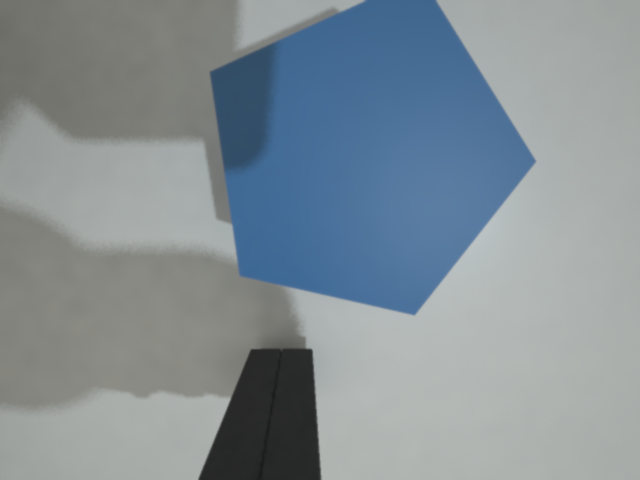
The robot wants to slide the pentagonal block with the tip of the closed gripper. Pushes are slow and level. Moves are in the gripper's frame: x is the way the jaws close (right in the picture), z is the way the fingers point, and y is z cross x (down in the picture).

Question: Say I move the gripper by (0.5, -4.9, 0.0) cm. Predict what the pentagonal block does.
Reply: It slides, and turns clockwise by about 10° (seen from above).
